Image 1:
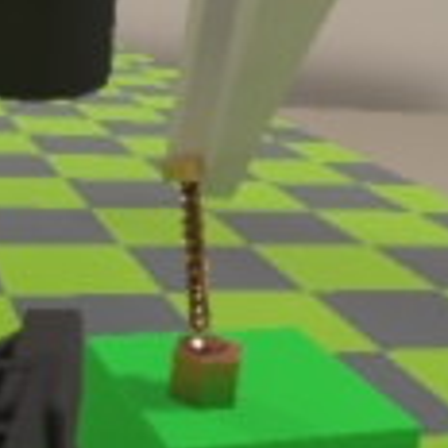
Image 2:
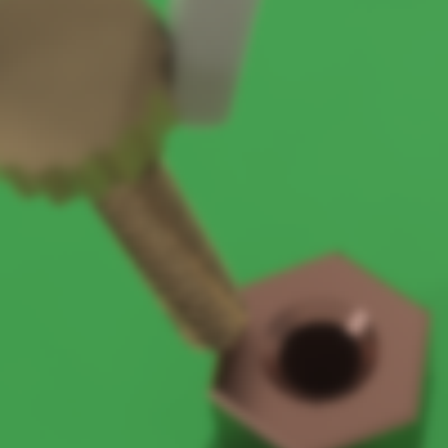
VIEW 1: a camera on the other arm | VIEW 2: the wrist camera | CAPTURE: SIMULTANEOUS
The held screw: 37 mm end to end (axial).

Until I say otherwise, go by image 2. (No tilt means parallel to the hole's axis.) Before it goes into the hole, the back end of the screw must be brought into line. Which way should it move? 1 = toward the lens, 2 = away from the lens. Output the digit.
2
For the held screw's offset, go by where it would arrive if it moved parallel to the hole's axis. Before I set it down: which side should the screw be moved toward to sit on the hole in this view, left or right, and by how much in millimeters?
Right, 7 millimeters
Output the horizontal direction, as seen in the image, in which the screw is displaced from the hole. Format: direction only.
left
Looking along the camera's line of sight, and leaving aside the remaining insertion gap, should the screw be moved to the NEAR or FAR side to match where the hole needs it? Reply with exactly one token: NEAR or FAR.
NEAR
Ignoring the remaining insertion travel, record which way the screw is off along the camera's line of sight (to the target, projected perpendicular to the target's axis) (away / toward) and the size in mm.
Away, 3 mm
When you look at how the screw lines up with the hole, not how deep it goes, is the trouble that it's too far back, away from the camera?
Yes
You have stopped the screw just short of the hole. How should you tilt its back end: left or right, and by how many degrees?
Right, 7.7°
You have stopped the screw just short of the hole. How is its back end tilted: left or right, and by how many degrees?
Left, 7.7°
